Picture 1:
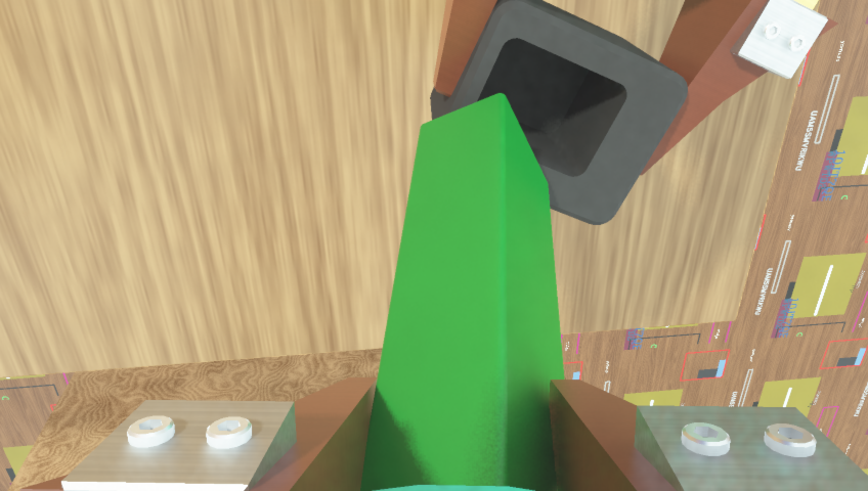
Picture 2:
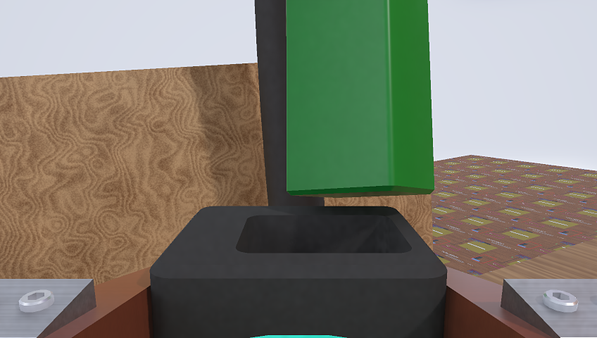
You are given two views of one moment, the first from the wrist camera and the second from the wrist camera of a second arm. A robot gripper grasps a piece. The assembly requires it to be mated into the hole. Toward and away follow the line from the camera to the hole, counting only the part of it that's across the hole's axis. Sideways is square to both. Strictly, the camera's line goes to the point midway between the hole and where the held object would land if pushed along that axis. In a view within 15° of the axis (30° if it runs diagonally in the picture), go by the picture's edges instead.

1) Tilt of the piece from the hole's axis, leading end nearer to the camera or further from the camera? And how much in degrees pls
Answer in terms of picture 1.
11 deg nearer
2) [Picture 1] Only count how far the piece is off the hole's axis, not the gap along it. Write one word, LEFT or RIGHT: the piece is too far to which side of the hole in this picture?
LEFT
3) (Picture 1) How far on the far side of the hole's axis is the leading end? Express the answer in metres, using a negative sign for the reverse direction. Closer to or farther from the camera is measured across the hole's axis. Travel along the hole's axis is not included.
+0.002
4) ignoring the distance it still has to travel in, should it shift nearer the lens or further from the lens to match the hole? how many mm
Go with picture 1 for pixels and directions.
nearer the lens, 2 mm
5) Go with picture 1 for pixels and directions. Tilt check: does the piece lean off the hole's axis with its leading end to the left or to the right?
right
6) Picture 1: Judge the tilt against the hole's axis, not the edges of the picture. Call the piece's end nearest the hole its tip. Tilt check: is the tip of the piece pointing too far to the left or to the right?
right
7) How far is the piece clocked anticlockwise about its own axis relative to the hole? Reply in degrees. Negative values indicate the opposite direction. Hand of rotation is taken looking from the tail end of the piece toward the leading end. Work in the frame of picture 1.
-40
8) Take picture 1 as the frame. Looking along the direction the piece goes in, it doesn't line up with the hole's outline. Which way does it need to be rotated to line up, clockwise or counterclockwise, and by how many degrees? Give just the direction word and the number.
counterclockwise 40
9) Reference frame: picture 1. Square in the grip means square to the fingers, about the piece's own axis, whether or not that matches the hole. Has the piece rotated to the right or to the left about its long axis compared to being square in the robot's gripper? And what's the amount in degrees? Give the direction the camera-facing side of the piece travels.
25 deg left
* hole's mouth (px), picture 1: (546, 111)
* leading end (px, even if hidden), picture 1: (485, 154)
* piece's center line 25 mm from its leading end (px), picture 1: (483, 212)
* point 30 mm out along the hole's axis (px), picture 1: (569, 147)
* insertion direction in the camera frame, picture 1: [-0.03, -0.47, 0.88]
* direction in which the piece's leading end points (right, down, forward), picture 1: [0.08, -0.67, 0.73]
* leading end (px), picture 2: (359, 194)
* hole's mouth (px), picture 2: (321, 231)
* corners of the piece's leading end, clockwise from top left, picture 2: (290, 195), (390, 190), (430, 194), (336, 197)
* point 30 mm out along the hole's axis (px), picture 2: (322, 103)
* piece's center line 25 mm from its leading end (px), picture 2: (358, 104)
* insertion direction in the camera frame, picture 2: [0.00, 0.99, 0.17]
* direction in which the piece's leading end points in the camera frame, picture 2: [0.00, 0.99, -0.11]
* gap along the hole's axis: 0.005 m
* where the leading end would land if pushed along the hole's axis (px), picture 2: (359, 213)
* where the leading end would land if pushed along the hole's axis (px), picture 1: (484, 148)
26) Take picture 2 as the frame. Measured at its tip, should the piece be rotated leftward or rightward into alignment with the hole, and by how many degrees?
Leftward, 2°
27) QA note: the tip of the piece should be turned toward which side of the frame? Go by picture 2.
Left
